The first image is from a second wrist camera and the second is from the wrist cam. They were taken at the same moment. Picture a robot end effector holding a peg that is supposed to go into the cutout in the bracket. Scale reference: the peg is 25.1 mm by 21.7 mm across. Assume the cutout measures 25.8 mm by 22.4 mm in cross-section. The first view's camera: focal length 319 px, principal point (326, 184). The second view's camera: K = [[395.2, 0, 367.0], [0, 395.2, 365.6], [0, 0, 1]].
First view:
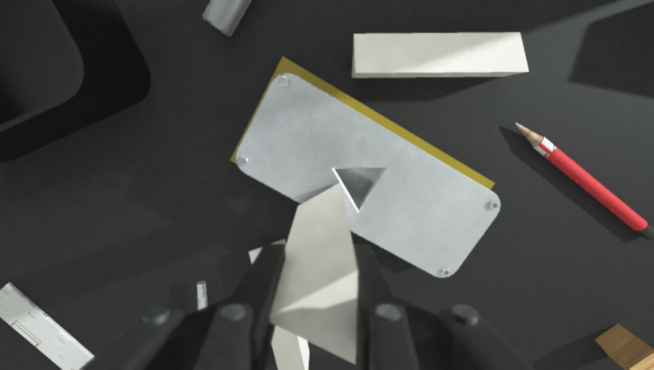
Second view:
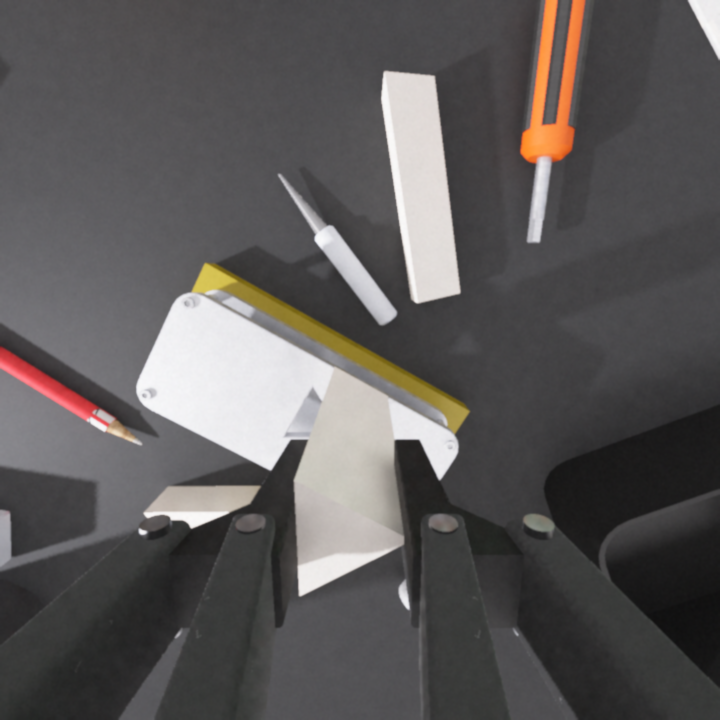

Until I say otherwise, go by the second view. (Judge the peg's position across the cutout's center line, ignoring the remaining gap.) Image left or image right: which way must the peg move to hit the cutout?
Image left
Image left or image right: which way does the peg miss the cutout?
Image right
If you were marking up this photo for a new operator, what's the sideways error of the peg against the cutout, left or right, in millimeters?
Right, 13 mm
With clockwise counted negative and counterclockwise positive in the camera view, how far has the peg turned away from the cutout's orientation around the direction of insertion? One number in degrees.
+30°
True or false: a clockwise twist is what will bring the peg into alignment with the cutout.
True
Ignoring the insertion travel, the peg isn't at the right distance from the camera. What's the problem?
It's too close to the camera.
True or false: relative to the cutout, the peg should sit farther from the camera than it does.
True
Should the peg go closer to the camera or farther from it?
Farther
